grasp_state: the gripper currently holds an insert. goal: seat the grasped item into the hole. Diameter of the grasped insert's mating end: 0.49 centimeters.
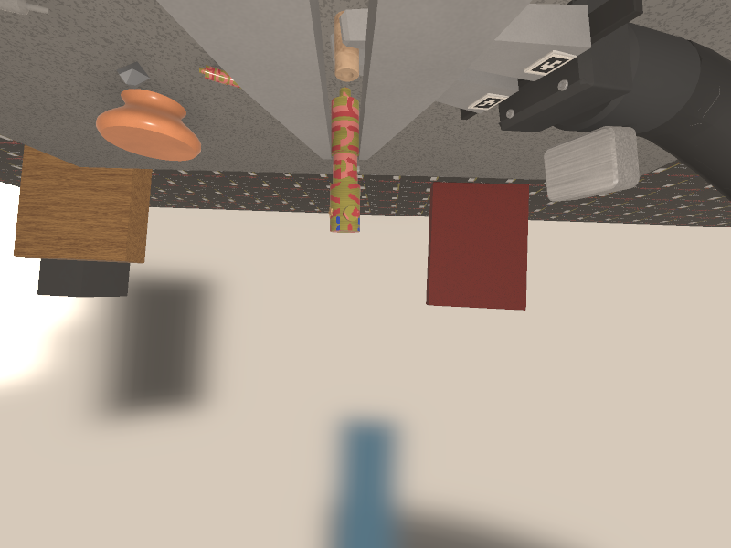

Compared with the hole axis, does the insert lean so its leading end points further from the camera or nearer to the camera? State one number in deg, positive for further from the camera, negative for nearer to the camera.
-2
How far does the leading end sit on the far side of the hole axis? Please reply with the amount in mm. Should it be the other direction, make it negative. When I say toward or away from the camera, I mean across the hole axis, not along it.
-3.0
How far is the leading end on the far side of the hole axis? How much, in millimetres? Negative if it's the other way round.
-3.0
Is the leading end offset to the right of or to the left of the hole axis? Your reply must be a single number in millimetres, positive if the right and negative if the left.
-0.9
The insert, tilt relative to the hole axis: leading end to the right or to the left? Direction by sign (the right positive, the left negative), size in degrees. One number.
1
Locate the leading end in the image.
[345, 90]
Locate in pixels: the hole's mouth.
[347, 75]
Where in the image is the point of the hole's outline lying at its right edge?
[353, 75]
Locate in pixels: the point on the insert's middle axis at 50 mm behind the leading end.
[345, 211]
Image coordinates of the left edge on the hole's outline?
[340, 75]
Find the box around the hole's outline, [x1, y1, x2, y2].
[340, 71, 353, 78]
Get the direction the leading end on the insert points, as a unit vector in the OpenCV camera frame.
[0.00, -1.00, -0.04]
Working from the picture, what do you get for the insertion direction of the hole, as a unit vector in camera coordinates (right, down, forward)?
[-0.01, -1.00, 0.00]
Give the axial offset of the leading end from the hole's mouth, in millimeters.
8.0 mm
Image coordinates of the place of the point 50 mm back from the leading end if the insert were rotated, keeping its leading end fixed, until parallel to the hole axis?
[346, 210]
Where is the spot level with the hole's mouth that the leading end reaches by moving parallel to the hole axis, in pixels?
[345, 70]
